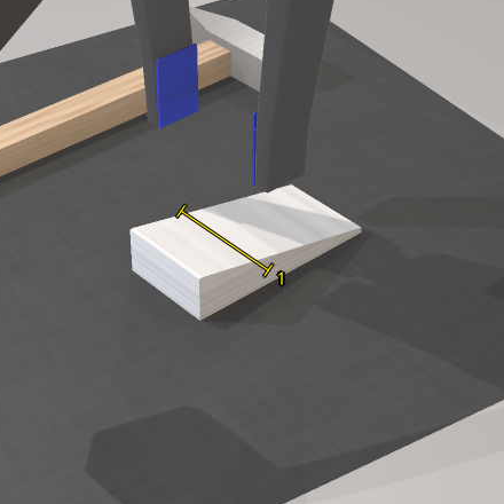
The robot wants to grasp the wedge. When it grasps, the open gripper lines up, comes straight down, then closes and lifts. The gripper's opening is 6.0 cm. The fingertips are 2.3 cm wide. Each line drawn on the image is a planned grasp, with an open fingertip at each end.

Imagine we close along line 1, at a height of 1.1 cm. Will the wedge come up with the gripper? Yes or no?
Yes
